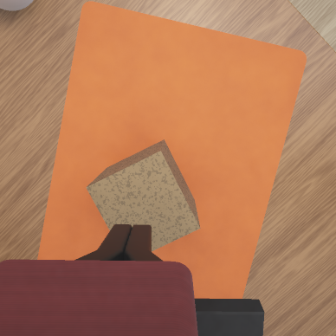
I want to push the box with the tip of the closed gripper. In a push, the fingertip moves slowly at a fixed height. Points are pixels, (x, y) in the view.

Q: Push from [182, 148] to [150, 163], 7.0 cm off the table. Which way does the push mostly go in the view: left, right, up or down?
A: left

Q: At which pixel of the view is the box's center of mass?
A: [147, 194]

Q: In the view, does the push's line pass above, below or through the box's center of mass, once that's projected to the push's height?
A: Above it

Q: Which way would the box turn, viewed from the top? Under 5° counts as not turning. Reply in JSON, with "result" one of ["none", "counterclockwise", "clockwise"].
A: {"result": "counterclockwise"}
